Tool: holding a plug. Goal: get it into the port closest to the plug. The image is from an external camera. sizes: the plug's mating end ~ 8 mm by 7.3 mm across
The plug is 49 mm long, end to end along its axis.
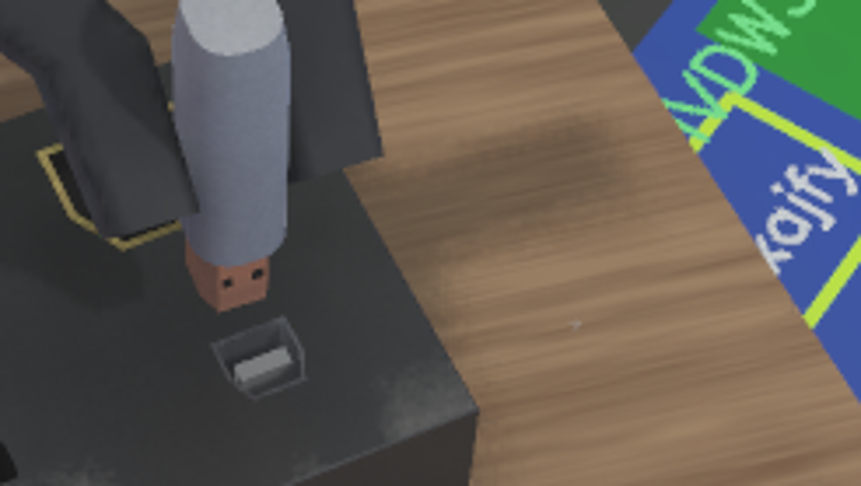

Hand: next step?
Roll the plug 4 degrees anticlockwise, as seen from its tail end. Shift the plug 4 mm to the right and 1 mm toward the viewer. Then slide it straight in.
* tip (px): (231, 279)
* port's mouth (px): (263, 360)
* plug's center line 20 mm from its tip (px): (231, 178)
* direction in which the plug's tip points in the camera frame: [0.00, 0.57, 0.82]
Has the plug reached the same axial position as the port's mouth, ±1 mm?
no
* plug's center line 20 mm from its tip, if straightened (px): (231, 178)
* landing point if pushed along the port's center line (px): (231, 351)
